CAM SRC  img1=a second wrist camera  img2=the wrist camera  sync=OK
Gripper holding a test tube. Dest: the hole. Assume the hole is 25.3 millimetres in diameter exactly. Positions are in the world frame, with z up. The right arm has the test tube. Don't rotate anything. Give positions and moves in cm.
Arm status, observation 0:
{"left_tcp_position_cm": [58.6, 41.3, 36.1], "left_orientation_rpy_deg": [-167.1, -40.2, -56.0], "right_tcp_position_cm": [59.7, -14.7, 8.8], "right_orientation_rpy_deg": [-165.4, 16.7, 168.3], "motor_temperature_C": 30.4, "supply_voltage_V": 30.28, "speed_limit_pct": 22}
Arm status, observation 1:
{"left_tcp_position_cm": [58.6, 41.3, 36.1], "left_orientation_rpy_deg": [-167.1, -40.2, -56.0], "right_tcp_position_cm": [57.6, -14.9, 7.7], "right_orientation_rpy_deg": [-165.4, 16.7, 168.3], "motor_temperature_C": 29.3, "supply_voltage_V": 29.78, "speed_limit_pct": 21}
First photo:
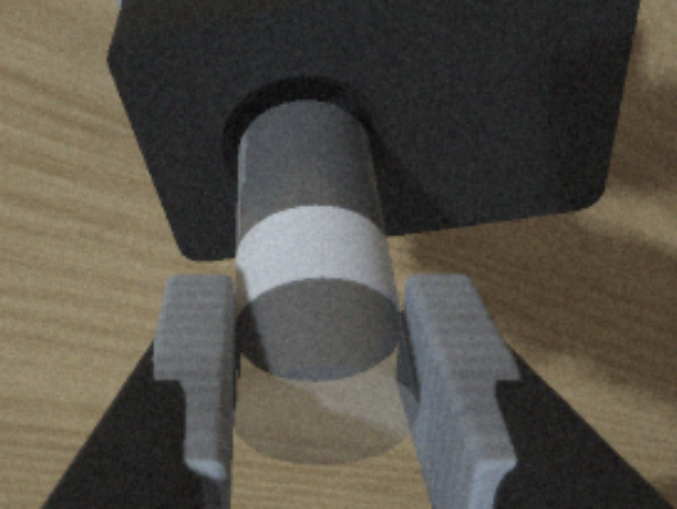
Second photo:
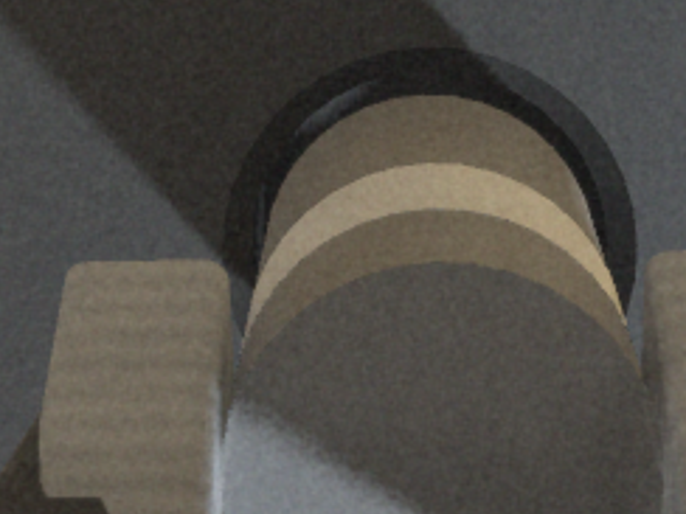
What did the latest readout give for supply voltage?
29.78 V
